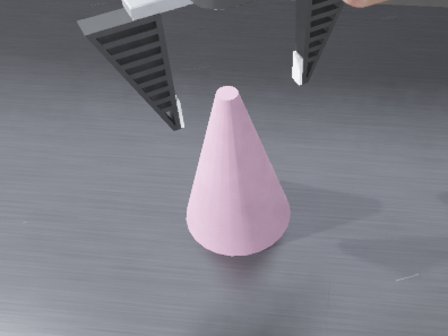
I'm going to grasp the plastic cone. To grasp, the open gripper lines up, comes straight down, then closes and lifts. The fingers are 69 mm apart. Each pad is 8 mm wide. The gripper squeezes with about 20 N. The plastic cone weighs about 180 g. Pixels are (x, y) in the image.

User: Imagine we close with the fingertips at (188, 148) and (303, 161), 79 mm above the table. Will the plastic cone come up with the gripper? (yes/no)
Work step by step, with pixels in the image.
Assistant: Way in: clear.
The fingers overlap it by 6 mm from their tips.
They only catch its edge, so the first finger pushes it aside.
Answer: no
